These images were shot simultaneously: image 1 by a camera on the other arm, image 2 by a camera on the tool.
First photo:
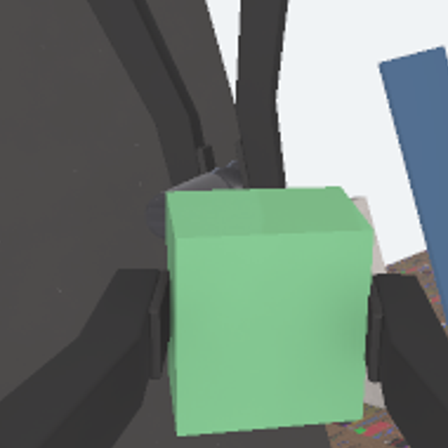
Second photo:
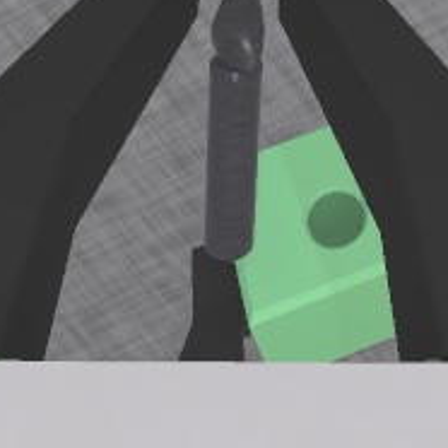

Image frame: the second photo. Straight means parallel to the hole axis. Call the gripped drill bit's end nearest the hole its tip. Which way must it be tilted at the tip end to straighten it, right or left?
right
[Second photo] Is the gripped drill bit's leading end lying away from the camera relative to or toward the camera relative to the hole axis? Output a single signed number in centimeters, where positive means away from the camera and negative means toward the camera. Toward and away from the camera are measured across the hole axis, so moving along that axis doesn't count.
-0.35
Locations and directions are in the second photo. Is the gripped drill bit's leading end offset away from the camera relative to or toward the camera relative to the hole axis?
toward
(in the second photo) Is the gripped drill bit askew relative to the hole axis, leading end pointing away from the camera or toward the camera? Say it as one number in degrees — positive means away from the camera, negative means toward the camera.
-11
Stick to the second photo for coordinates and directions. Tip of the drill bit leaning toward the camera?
Yes
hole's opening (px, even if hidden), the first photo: (281, 253)
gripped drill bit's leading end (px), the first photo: (167, 216)
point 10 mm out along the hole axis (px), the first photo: (273, 237)
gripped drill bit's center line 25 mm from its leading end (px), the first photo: (192, 202)
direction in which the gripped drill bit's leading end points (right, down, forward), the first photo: [-0.09, 0.10, -0.99]
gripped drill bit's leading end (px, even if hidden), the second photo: (228, 245)
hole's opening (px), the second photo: (335, 216)
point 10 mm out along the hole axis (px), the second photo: (327, 191)
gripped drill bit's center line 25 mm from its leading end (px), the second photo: (232, 149)
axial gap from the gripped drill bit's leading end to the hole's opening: 1.23 cm
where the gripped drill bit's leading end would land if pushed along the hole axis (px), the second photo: (241, 275)
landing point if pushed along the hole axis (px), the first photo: (170, 236)
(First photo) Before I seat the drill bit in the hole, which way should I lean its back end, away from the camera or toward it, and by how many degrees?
Toward the camera, by 17 degrees.
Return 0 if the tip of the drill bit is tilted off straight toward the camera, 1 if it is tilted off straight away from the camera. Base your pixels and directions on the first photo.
0
